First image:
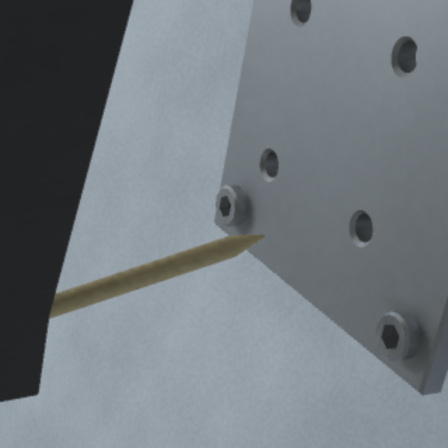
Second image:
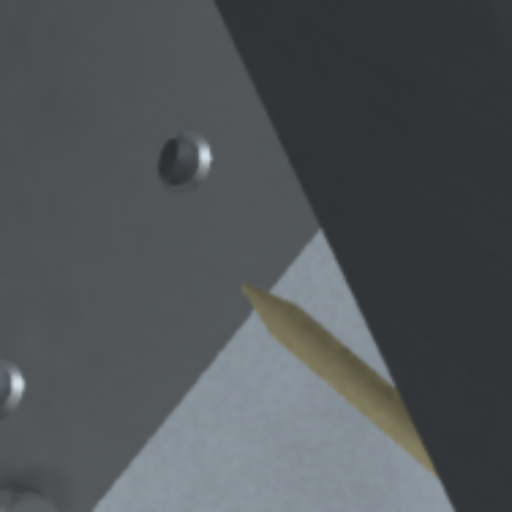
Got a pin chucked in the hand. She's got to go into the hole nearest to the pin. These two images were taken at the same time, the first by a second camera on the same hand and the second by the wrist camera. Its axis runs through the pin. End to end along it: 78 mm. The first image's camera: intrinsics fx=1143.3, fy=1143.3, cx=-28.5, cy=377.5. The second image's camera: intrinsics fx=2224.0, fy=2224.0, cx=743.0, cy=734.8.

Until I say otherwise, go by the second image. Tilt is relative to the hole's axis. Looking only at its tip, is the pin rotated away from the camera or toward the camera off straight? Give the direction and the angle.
Toward the camera, 14°
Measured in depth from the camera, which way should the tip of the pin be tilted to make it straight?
Away from the camera
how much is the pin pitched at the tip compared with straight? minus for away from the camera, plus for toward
+14°
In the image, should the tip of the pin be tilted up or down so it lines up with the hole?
down
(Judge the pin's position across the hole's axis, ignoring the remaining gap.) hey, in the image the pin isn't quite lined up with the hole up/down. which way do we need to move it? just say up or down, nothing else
up
